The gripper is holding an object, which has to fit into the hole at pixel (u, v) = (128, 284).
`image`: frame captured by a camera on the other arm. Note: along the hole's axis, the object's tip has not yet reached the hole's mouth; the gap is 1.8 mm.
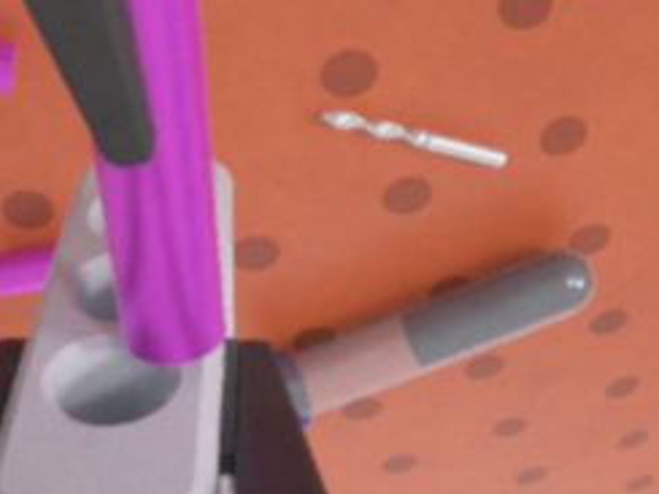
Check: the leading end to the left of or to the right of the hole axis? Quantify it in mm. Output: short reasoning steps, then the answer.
Leading end at (174, 332), hole at (128, 284)
Gap along the axis ≈ 1.8 mm
Pushed straight in, it lands at (175, 341)
Its miss has a component of 42.0 px to the right
Scale that way ≈ 6.61 px/mm
Offset = 42.0 / 6.61 = 6.4 mm
=> 6.4 mm right

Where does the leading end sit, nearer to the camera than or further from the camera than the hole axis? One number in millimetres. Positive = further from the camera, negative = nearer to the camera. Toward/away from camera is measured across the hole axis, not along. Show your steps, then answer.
Leading end at (174, 332), hole at (128, 284)
Gap along the axis ≈ 1.8 mm
Pushed straight in, it lands at (175, 341)
Its miss has a component of 60.4 px nearer to the camera
Scale that way ≈ 3.99 px/mm
Offset = 60.4 / 3.99 = 15.1 mm
=> -15.1
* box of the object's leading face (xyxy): [122, 301, 226, 365]
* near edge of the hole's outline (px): (130, 316)
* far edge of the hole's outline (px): (126, 255)
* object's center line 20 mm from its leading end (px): (159, 212)
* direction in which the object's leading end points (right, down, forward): [0.05, 0.83, 0.55]
